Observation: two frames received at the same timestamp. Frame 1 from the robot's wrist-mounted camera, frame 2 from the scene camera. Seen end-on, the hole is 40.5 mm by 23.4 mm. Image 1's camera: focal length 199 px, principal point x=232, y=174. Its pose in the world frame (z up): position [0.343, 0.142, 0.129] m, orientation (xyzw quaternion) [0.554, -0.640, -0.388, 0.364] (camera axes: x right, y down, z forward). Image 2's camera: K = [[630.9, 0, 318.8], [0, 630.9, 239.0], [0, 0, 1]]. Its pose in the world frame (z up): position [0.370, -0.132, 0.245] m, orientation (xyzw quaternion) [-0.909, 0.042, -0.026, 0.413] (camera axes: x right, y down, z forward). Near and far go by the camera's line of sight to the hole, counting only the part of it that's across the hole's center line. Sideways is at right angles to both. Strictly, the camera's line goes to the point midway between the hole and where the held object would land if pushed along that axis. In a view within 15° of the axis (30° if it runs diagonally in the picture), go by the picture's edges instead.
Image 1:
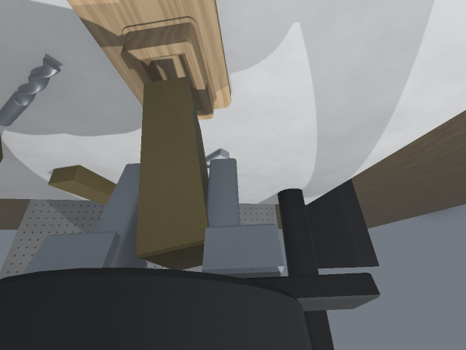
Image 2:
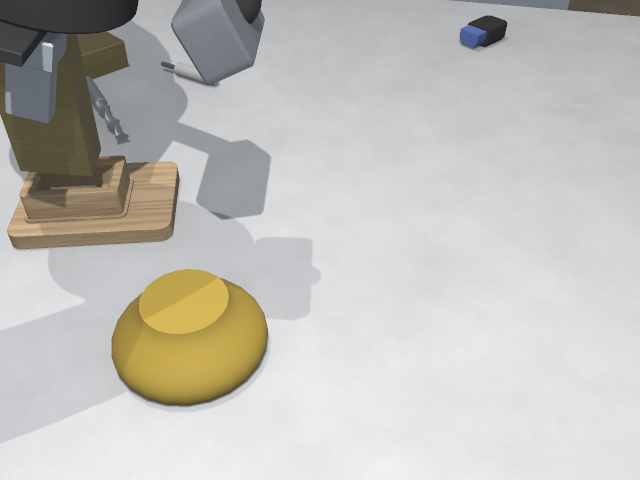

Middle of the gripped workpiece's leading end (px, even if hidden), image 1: x=176, y=109
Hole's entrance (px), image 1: x=175, y=91
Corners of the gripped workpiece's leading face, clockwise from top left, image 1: x=146, y=83, x=185, y=77, x=199, y=128, x=169, y=133
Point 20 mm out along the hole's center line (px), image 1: x=171, y=116
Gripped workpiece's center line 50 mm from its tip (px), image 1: x=182, y=178
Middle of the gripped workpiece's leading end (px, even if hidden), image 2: x=62, y=161
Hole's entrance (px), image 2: x=74, y=174
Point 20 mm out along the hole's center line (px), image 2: x=65, y=145
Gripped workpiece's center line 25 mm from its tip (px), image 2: x=52, y=127
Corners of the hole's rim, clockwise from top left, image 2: x=43, y=165, x=112, y=162, x=106, y=185, x=33, y=188
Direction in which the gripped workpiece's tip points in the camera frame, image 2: [-0.11, 0.63, 0.77]
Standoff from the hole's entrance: 10 mm
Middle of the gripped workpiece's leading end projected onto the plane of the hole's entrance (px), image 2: x=66, y=175
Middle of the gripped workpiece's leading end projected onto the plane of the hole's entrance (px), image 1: x=177, y=97
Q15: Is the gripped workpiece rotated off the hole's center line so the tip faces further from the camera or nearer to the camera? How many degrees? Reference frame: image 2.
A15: Further, 11°
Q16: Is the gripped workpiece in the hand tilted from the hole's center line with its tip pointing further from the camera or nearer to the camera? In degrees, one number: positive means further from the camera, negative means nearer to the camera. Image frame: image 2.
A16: +11
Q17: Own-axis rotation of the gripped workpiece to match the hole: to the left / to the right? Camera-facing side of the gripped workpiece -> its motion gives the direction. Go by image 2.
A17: Right
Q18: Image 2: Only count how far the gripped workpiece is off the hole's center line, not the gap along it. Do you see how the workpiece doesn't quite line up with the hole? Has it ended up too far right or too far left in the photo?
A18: It's ended up too far left.
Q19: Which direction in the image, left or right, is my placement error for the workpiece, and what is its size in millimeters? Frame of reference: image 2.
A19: Left, 4 mm
